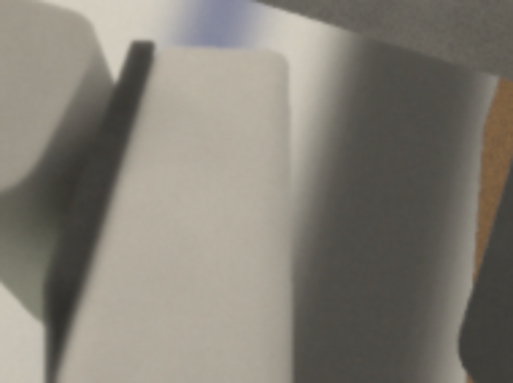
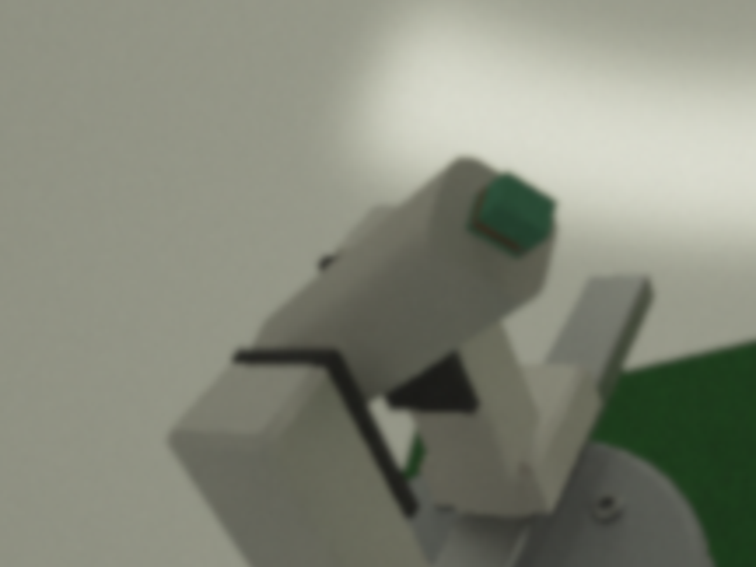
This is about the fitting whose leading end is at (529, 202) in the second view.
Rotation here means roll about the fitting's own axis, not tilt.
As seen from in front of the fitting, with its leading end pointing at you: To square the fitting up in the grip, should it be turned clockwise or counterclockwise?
Clockwise

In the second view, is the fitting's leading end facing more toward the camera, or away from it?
Toward

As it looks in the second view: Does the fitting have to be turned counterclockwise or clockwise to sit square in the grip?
Clockwise
